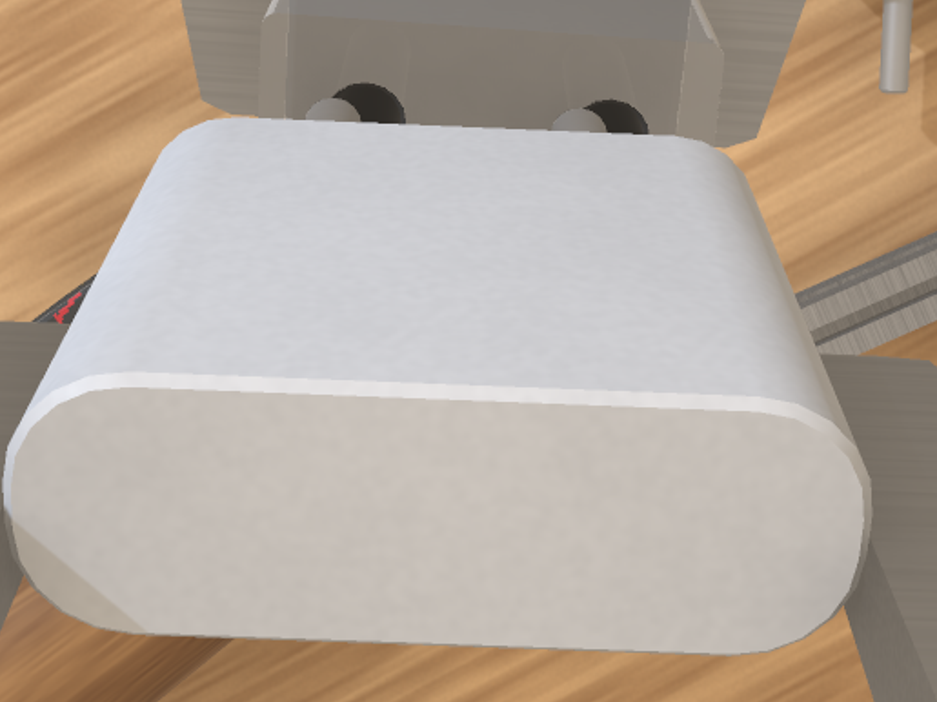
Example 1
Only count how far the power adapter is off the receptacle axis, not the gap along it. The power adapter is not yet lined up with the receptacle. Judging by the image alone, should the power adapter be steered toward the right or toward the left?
Toward the right
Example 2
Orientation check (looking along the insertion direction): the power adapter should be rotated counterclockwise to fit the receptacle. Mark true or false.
False
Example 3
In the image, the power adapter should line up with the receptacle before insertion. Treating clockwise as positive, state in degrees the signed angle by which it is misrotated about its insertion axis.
-2°
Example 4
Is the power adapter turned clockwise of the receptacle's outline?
No.
